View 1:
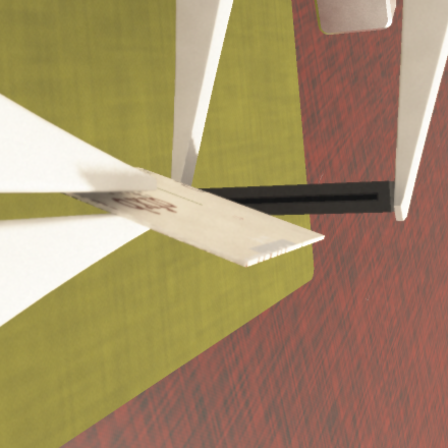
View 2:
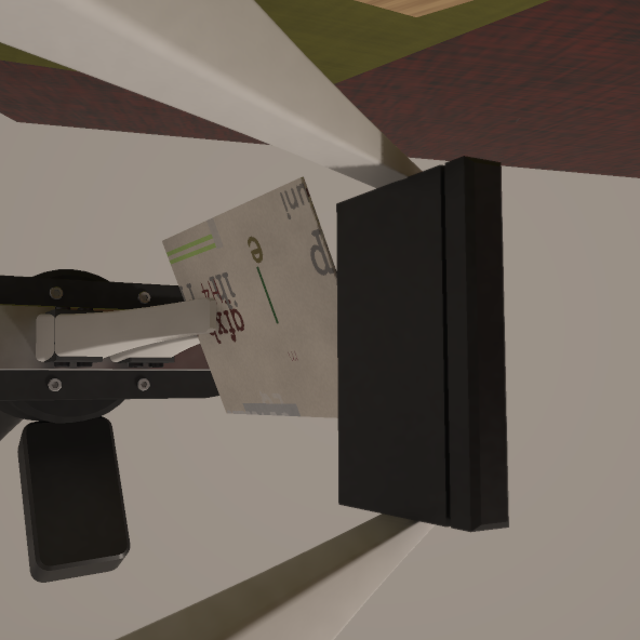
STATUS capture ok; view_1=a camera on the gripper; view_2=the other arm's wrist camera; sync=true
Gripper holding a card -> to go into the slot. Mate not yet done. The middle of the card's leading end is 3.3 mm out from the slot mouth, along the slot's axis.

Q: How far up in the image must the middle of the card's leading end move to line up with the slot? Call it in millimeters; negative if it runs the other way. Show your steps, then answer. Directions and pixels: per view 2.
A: Leading end at (345, 300), slot at (354, 352)
Gap along the axis ≈ 3.3 mm
Pushed straight in, it lands at (353, 299)
Its miss has a component of 53.1 px up in the image
Scale that way ≈ 4.85 px/mm
Offset = 53.1 / 4.85 = 10.9 mm
Final answer: -10.9
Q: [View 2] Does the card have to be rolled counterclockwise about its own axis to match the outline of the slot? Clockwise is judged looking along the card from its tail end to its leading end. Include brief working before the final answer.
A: Across its leading end, its midline runs from (304, 183) to (384, 413)
Matched to the slot, that would run from (344, 180) to (346, 423)
So it's rolled about 22° clockwise
Final answer: yes
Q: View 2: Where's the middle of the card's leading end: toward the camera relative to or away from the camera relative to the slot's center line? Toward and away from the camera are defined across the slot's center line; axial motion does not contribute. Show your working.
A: Leading end at (345, 300), slot at (354, 352)
Gap along the axis ≈ 3.3 mm
Pushed straight in, it lands at (353, 299)
Its miss has a component of 6.1 px away from the camera
Scale that way ≈ 4.13 px/mm
Offset = 6.1 / 4.13 = 1.5 mm
Final answer: away
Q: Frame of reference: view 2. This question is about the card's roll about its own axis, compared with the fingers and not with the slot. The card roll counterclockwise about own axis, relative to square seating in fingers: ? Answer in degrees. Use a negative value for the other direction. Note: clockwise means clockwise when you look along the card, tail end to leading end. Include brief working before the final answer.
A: Across its leading end, its midline runs from (304, 183) to (384, 413)
Square in the fingers, that would run from (344, 180) to (346, 423)
So it's rolled about 22° clockwise
Final answer: -22
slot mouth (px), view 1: (270, 200)
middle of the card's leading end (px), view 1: (227, 201)
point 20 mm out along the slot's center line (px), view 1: (254, 201)
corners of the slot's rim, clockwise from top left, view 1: (178, 201), (372, 194), (372, 199), (178, 206)
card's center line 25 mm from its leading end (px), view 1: (201, 202)
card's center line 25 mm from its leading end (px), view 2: (290, 310)
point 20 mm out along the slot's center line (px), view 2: (308, 356)
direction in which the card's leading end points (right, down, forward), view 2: [0.54, -0.07, -0.84]
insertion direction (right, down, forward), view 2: [0.54, -0.07, -0.84]
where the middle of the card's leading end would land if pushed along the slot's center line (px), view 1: (230, 201)
